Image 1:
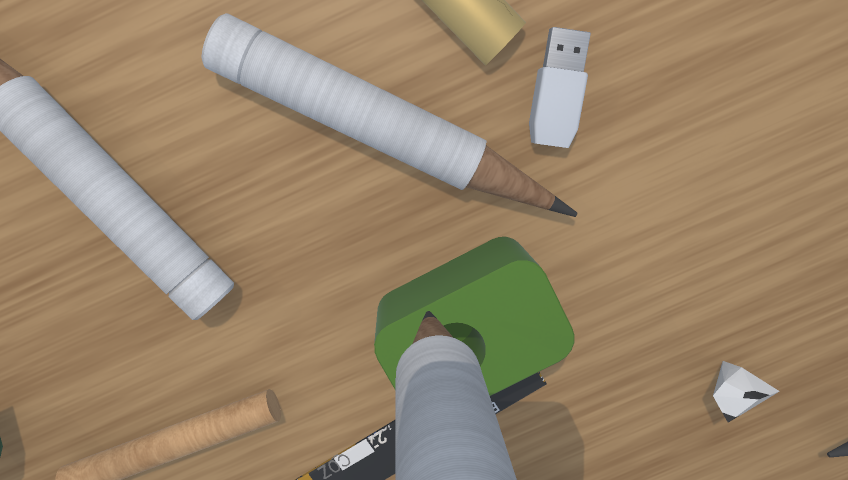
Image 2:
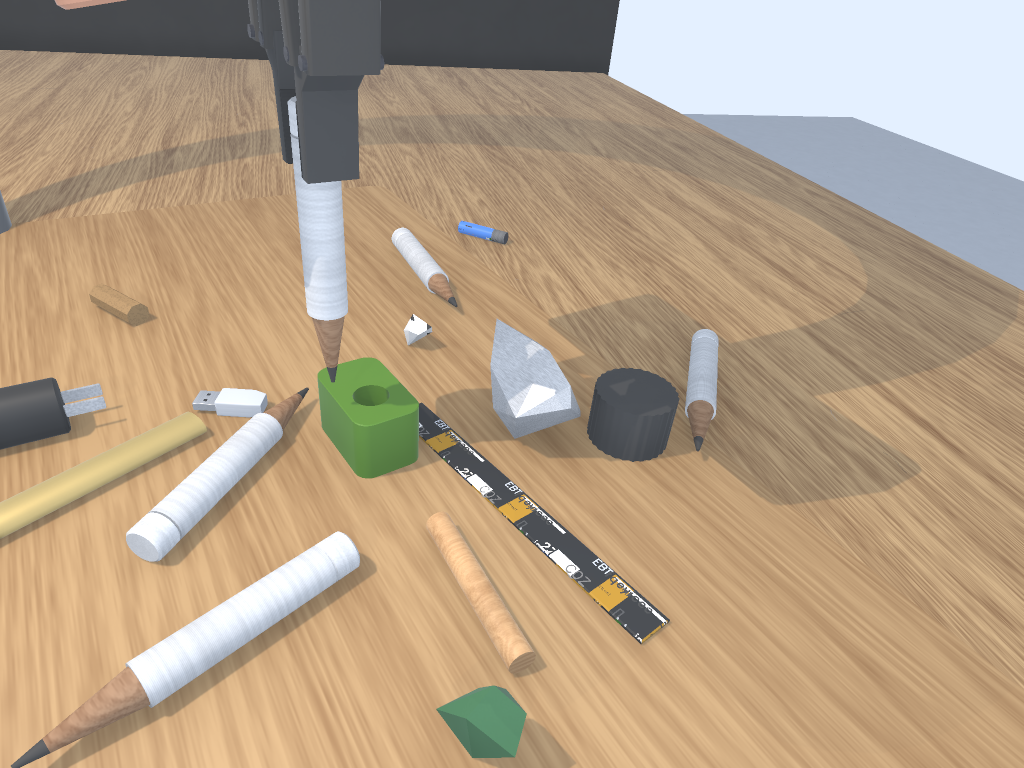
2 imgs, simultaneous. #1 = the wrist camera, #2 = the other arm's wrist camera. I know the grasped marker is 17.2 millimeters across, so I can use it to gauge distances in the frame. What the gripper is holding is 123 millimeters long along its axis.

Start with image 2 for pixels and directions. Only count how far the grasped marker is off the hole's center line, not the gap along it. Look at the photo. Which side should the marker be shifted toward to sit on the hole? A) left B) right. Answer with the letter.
B
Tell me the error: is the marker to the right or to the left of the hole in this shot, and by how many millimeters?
To the left, 17.2 millimeters
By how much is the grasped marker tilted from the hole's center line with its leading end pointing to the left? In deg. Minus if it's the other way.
0
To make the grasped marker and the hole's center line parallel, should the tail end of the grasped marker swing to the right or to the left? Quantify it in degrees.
0 deg
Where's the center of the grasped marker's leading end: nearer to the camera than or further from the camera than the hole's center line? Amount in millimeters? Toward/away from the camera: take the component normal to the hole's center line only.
Nearer, 7.4 mm
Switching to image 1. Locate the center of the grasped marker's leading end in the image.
x=428, y=314
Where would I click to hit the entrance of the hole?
x=455, y=351
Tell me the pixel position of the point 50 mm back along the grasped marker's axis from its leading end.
x=443, y=406
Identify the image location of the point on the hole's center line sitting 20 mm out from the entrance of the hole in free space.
x=463, y=381
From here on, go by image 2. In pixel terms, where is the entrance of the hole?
x=371, y=395
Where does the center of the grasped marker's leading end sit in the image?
x=333, y=381
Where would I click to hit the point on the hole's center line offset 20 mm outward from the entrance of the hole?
x=369, y=360
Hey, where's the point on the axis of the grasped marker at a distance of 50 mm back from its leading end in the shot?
x=325, y=283
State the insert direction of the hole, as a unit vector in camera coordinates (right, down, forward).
[-0.09, 0.82, 0.56]
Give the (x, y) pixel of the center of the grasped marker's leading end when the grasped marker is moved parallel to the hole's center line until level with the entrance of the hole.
x=334, y=406
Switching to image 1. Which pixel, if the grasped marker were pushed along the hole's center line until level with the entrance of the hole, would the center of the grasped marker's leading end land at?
x=425, y=297
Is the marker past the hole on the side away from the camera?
No
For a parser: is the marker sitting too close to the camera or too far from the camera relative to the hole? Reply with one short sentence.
It is too close to the camera.
